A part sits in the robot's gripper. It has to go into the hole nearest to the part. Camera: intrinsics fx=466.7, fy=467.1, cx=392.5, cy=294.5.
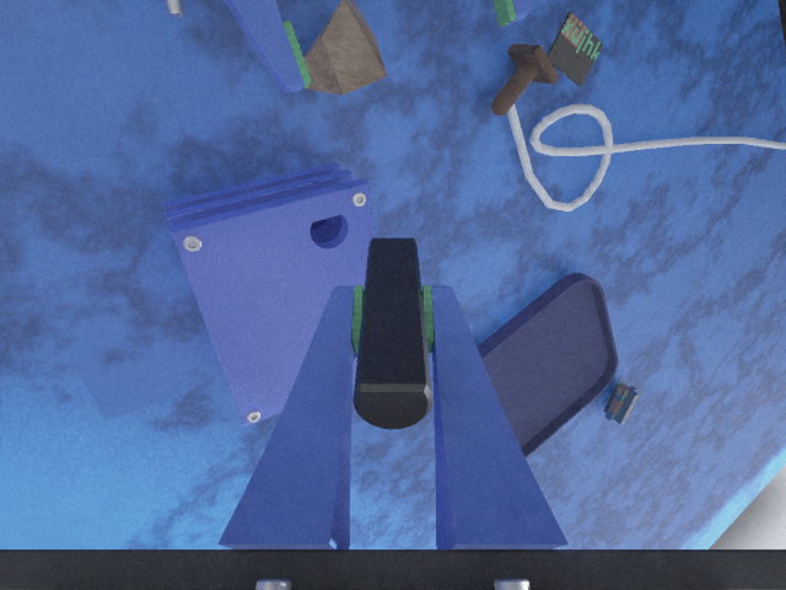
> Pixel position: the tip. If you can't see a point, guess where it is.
(393,249)

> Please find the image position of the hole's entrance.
(329,229)

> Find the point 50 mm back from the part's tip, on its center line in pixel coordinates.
(393,357)

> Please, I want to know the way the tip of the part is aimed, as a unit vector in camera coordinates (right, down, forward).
[0.00, -0.53, 0.85]

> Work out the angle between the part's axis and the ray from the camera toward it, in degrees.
26.2°

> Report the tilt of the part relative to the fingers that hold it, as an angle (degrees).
25.3°

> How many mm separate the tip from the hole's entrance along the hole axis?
60.2 mm

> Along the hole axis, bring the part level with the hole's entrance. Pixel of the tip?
(324,194)

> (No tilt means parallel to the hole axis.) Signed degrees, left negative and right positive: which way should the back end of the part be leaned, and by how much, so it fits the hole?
+26.9°

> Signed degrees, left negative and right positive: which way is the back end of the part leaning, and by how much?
-26.9°

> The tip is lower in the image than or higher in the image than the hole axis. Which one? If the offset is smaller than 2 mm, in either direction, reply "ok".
higher

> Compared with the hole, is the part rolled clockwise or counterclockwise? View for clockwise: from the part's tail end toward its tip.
clockwise

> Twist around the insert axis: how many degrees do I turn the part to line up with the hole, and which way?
5.4°, counterclockwise

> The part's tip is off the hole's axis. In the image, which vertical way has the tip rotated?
Up

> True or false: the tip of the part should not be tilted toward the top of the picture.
True

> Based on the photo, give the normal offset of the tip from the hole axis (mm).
15.2 mm
